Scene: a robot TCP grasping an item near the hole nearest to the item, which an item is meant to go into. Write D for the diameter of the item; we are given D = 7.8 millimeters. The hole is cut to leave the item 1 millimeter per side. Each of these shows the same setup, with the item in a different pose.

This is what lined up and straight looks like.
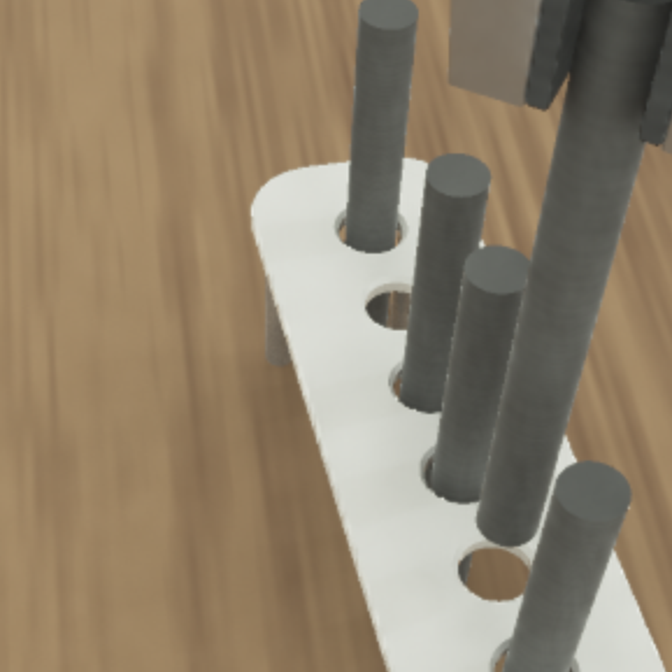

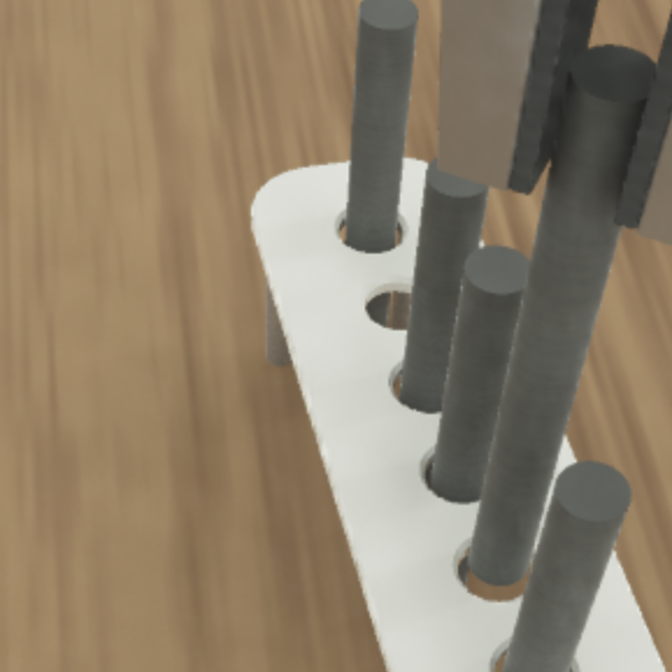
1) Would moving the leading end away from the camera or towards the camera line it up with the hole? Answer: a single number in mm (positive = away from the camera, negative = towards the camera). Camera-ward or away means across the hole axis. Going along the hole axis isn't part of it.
-0.5
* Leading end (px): (498, 561)
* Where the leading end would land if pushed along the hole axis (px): (497, 564)

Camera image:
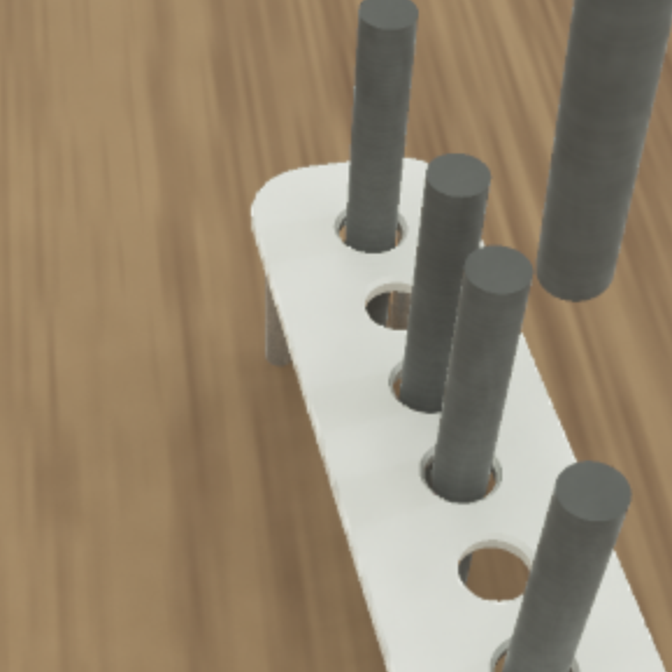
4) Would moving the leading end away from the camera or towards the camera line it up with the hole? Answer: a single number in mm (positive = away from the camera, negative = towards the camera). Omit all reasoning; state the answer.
-2.1
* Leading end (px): (574, 268)
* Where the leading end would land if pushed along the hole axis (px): (503, 555)
